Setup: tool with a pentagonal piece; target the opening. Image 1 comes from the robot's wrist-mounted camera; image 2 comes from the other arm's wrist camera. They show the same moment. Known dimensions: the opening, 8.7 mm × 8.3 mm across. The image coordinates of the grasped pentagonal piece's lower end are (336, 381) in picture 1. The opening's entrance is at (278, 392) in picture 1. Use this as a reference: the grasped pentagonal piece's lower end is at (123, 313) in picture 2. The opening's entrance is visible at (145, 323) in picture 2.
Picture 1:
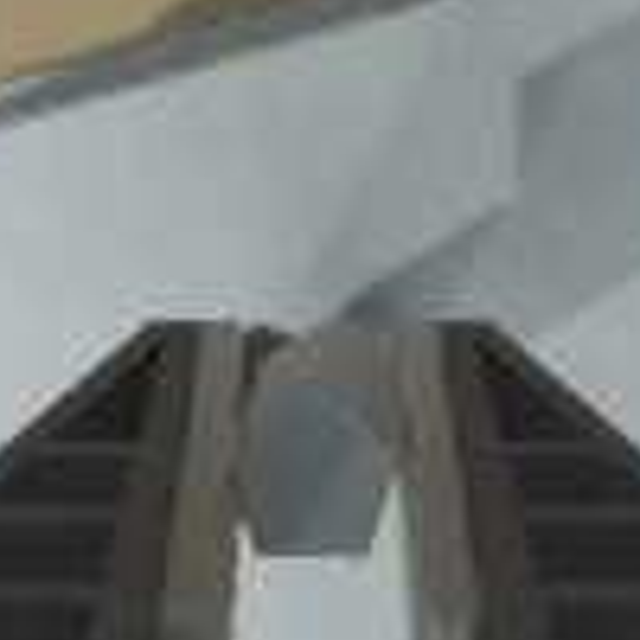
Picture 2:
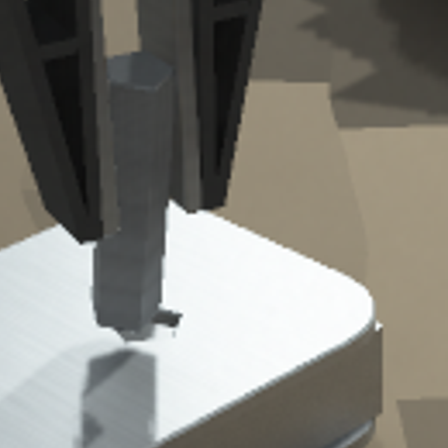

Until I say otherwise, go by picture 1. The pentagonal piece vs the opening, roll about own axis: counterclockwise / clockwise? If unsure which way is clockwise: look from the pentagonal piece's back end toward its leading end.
Clockwise
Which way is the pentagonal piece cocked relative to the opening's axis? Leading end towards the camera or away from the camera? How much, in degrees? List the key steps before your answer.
If it were straight, the pentagonal piece would be seen about 18° from end-on
It's seen about 8° from end-on
Its back end leans 18 - 8 = 10° towards the camera, so its leading end points away from the camera
So: Away, 10 deg
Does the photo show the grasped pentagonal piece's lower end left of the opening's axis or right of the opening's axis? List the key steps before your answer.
Leading end at (336, 381), opening at (278, 392)
Gap along the axis ≈ 3.4 mm
Pushed straight in, it lands at (336, 364)
Its miss has a component of 57.3 px right
Scale that way ≈ 16.42 px/mm
Offset = 57.3 / 16.42 = 3.5 mm
So: Right
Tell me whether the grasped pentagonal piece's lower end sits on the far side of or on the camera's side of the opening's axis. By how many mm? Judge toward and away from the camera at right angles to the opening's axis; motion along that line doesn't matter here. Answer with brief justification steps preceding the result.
Picture 1: leading end at (336, 381), opening at (278, 392)
Picture 2: leading end at (123, 313), opening at (145, 323)
Let g be the gap along the axis, d the offset away from picture 1's camera, and s the offset to the right in picture 1
s ≈ 3.5 mm
In picture 1 it looks -0.9 mm out along the axis: 0.31 g + 0.95 d - 0.03 s = -0.9
In picture 2 it looks 1.4 mm out along the axis: 0.87 g + 0.46 d - 0.19 s = 1.4
Solving: g = 3.4 mm, d = -1.9 mm
So: Camera's side, 1.9 mm
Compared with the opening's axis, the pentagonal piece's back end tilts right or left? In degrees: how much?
Left, 2 deg
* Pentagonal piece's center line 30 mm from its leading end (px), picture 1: (314, 468)
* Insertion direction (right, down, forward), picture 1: [0.00, -0.19, 0.98]
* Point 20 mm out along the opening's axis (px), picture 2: (135, 173)
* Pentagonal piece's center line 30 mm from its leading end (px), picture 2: (136, 97)
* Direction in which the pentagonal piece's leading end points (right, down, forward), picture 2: [-0.10, 0.74, 0.67]
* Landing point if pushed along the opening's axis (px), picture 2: (125, 337)
